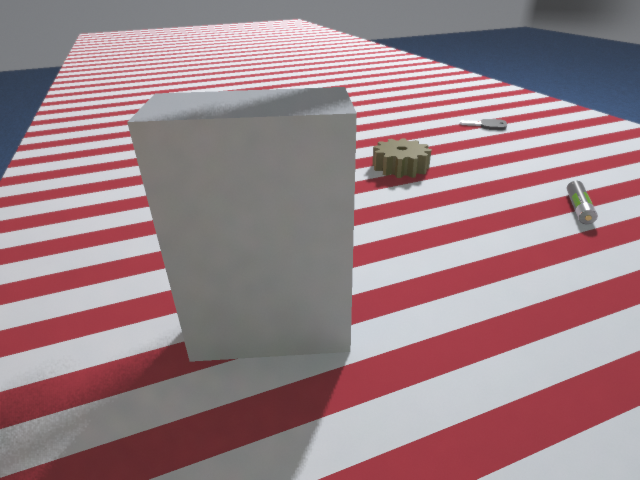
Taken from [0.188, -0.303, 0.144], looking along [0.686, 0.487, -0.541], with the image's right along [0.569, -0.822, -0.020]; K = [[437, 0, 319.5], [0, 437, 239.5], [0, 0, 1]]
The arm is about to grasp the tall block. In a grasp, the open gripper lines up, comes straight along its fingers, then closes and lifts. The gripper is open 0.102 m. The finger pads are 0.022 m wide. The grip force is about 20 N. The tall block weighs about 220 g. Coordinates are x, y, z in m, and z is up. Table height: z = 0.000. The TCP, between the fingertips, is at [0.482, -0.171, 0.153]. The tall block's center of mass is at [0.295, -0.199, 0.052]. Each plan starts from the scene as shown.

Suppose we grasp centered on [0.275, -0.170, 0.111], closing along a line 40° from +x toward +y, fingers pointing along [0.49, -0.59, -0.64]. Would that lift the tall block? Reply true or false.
false

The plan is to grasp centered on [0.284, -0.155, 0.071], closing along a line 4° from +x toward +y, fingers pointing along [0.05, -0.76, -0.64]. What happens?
A finger catches its edge, and pushes it aside.

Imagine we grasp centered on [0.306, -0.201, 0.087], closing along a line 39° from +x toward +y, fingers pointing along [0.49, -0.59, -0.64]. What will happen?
It's held firmly, and lifts cleanly.
